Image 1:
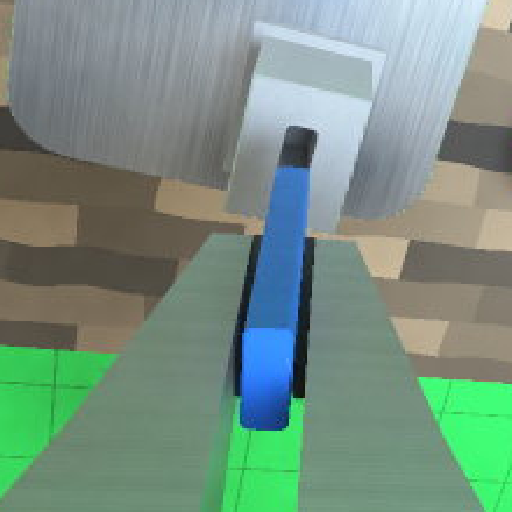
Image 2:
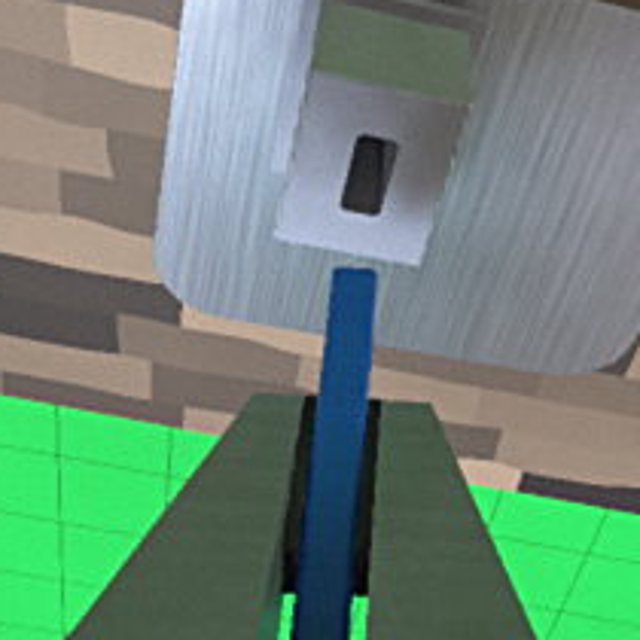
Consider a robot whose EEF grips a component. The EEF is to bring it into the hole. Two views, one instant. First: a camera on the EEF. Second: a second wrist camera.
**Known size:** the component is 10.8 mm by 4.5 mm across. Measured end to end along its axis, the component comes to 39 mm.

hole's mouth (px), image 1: (295, 159)
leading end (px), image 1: (291, 204)
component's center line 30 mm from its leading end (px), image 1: (274, 325)
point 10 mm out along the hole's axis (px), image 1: (290, 192)
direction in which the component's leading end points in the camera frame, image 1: [-0.06, -0.31, 0.95]
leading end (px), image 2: (354, 300)
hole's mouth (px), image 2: (368, 176)
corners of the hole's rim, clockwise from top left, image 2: (357, 132), (400, 142), (379, 217), (338, 209)
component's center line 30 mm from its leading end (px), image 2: (327, 569)
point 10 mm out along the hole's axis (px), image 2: (364, 231)
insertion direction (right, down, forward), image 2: [-0.04, -0.64, 0.77]
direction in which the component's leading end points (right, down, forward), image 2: [-0.01, -0.73, 0.69]
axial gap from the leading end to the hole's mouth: 17.9 mm
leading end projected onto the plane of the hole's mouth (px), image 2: (362, 196)
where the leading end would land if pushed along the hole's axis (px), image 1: (300, 142)

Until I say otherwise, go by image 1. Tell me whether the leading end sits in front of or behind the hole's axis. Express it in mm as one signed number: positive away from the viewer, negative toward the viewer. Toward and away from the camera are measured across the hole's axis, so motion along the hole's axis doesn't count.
-2.9

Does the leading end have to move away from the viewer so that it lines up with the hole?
yes

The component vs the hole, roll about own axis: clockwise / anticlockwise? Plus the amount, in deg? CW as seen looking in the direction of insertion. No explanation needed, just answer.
anticlockwise, 10°

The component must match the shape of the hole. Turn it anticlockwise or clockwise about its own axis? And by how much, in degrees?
clockwise, 10°

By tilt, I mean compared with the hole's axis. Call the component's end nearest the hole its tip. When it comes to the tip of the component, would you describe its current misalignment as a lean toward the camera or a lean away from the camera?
Away

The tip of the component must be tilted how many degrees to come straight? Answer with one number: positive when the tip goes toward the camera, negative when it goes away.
+7°

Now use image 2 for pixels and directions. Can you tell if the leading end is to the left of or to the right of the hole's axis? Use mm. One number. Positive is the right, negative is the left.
-0.5
